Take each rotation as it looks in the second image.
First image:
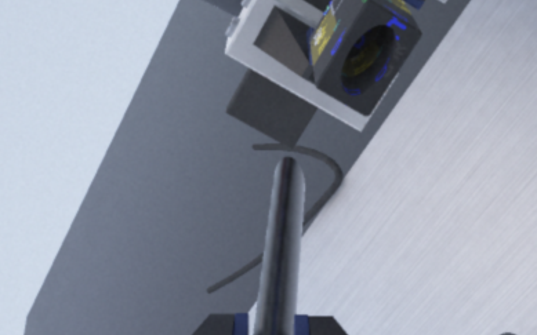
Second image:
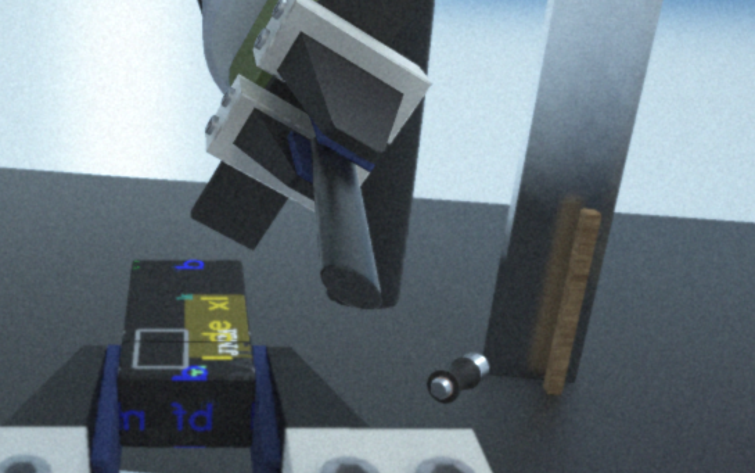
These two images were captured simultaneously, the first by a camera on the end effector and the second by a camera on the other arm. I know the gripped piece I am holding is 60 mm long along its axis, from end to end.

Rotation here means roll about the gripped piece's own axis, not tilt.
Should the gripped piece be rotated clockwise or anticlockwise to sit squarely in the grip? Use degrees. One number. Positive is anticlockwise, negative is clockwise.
+4
